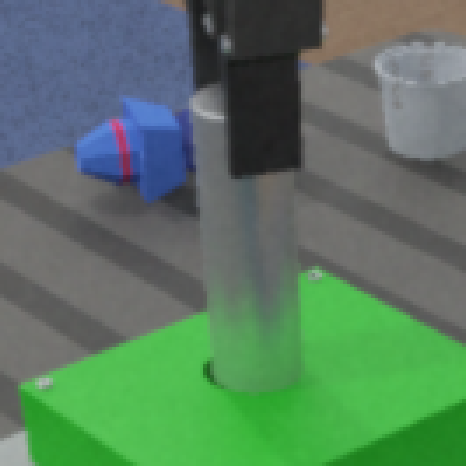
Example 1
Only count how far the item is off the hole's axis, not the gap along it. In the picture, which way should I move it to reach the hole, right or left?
left

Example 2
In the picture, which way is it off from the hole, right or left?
right

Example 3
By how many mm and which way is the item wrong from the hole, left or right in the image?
2.8 mm right
